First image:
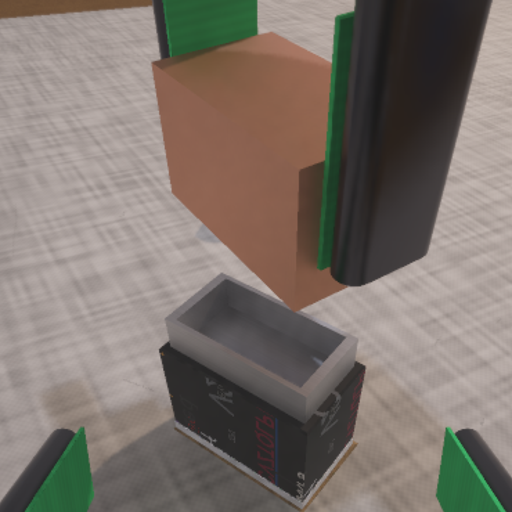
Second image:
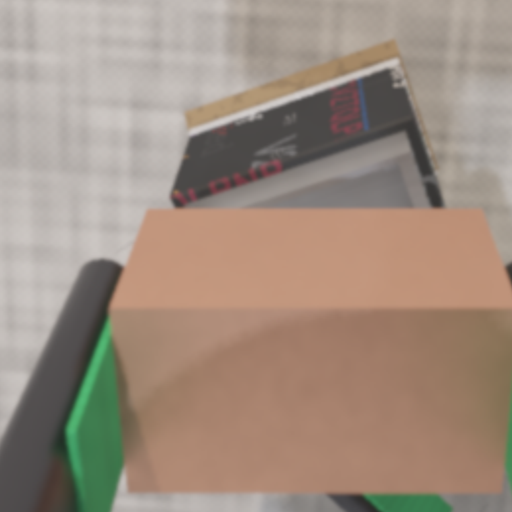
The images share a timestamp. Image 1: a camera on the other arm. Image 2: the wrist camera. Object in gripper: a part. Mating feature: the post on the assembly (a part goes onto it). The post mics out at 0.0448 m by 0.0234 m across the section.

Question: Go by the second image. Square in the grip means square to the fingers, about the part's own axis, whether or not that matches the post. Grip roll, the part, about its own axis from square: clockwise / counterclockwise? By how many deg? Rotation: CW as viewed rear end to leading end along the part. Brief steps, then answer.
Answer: Across its leading end, its midline runs from [153, 291] to [475, 291]
Square in the fingers, that would run from [153, 291] to [475, 291]
So it's rolled about 0°
=> 0 deg
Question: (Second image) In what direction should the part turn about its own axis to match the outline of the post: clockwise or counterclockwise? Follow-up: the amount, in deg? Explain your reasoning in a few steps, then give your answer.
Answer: Across its leading end, its midline runs from [153, 291] to [475, 291]
Matched to the post, that would run from [166, 338] to [469, 242]
So it's rolled about 20° clockwise
=> counterclockwise, 20 deg
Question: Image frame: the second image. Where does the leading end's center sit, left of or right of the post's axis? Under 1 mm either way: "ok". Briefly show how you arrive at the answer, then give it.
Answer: Leading end at [314, 291], post at [314, 245]
Gap along the axis ≈ 28.3 mm
Pushed straight on, it lands at [314, 213]
Its miss has a component of 0.4 px right
Scale that way ≈ 5.45 px/mm
Offset = 0.4 / 5.45 = 0.1 mm
=> ok
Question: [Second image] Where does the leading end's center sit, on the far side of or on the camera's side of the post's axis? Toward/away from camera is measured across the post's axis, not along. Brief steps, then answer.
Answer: The second image: leading end at [314, 291], post at [314, 245]
The first image: leading end at [281, 225], post at [259, 328]
Let g be the gap along the axis, d the offset away from the second image's camera, and s the offset to the right in the second image
s ≈ 0.1 mm
In the second image it looks 7.2 mm out along the axis: 0.46 g + 0.89 d = 7.2
In the first image it looks 22.6 mm out along the axis: 0.72 g - 0.37 d - 0.59 s = 22.6
Solving: g = 28.2 mm, d = -6.5 mm
=> camera's side
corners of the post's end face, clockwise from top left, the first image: [164, 318], [221, 272], [358, 338], [306, 397]
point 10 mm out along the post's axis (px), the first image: [258, 298]
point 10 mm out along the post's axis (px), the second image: [314, 271]
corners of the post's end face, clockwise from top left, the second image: [177, 228], [410, 151], [448, 261], [225, 331]
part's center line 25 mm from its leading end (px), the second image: [314, 387]
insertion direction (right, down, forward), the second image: [0.00, -0.40, 0.92]
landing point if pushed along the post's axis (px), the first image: [280, 318]
